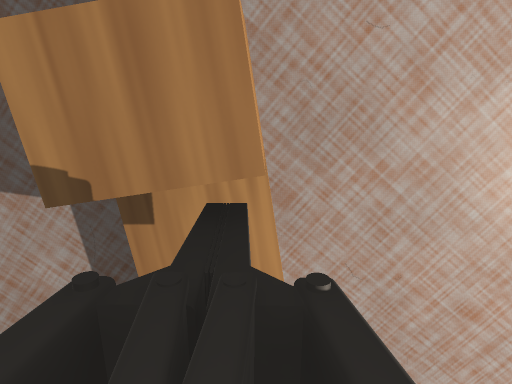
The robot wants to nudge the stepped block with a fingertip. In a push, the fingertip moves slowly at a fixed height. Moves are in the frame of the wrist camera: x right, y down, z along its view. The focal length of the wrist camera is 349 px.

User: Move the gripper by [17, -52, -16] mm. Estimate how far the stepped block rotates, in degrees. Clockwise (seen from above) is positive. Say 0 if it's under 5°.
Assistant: -31

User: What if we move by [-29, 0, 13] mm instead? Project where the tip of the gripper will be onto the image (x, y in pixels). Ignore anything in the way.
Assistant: [151, 229]

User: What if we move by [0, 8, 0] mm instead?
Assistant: [228, 258]

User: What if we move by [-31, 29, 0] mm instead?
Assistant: [134, 320]
